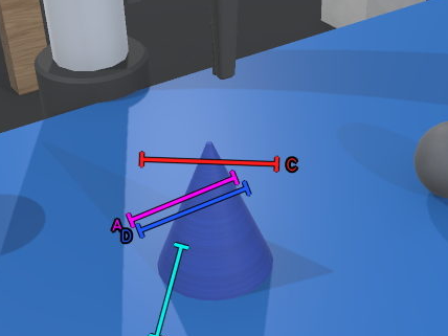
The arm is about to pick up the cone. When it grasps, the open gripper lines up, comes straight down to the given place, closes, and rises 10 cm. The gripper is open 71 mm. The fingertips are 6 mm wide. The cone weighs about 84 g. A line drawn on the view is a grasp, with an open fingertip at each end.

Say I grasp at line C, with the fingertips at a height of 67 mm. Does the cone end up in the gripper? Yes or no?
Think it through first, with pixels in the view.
Open fingertips: [141, 159] and [276, 164]
Way in: clear.
The fingers overlap it by 12 mm from their tips.
Width at the pads: 11 mm
Once gripped, the pads press on it about 20° from head-on.
Weight: about 84 g
Center of mass: [213, 232], 1 mm horizontally from the middle of where it's gripped
The pads can hold that.
Answer: Yes
